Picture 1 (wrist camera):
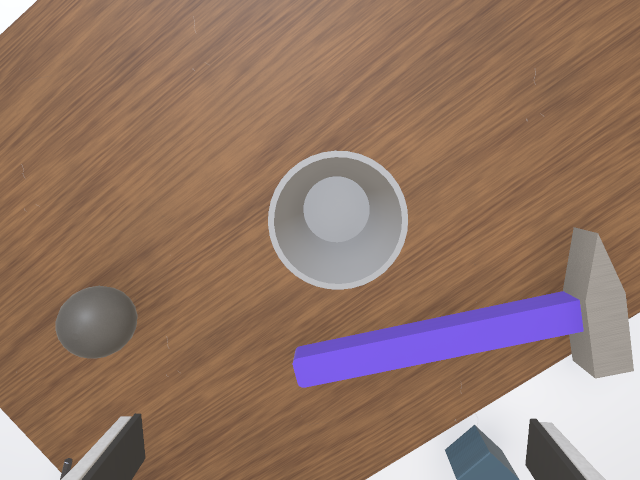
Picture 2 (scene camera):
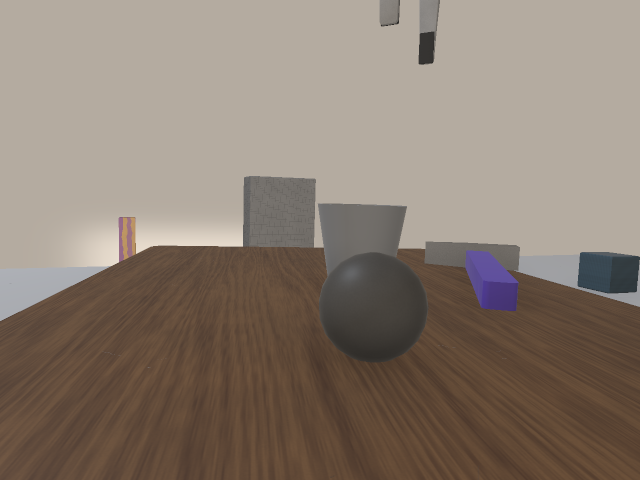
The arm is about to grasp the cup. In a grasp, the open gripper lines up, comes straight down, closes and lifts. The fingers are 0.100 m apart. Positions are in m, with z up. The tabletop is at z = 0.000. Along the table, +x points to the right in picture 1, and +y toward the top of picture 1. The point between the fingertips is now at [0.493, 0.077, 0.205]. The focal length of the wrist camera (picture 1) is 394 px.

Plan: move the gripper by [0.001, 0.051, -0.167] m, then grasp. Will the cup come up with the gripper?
Yes

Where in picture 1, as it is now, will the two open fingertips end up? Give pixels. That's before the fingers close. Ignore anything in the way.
[258, 197] and [411, 196]

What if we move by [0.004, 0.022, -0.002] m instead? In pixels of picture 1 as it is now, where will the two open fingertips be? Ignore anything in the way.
[158, 354] and [548, 357]

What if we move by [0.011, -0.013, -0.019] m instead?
[208, 433] and [528, 438]

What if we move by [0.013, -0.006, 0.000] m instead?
[194, 455] and [576, 461]

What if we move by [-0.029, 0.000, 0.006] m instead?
[19, 448] and [416, 454]

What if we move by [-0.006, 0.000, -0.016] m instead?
[147, 400] and [479, 404]

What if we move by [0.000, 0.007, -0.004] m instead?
[149, 402] and [520, 406]

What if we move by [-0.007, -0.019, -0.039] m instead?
[178, 411] and [449, 415]
